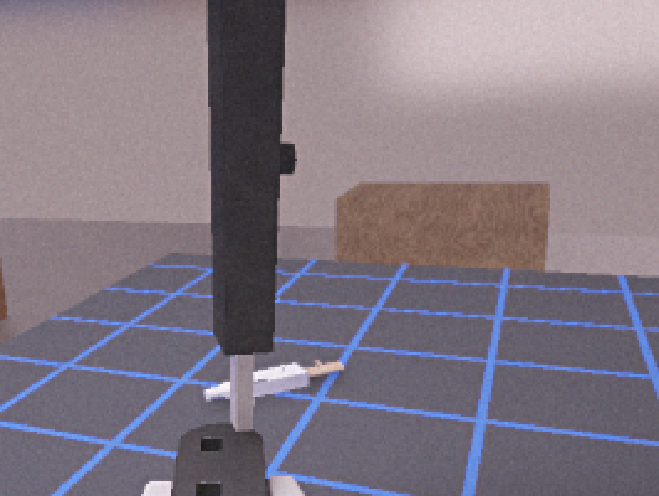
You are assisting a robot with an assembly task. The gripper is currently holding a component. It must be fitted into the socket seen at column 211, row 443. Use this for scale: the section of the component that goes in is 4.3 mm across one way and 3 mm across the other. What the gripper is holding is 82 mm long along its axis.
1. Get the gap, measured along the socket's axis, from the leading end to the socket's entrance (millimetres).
2.7 mm

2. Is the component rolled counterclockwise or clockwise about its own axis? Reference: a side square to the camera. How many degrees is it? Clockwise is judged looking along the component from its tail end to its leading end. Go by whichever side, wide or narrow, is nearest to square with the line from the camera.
Unclear from this view: probably between 10° clockwise and 37° counterclockwise. A closer look or another angle would help.

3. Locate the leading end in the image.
(241, 424)

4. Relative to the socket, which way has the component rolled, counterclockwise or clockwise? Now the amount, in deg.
Can't tell exactly from this view: somewhere between 6° counterclockwise and 52° counterclockwise. I'd look again from closer, or from another side.

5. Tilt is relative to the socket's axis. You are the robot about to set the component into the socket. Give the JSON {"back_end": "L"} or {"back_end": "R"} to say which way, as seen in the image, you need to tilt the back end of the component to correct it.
{"back_end": "L"}

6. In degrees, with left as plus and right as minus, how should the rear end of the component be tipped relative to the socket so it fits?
+3°

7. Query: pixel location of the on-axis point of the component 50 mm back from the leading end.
(243, 130)

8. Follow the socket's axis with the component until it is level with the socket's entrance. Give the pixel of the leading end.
(242, 439)

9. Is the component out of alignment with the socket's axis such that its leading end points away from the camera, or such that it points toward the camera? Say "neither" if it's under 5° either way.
neither

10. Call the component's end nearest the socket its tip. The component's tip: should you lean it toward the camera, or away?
toward
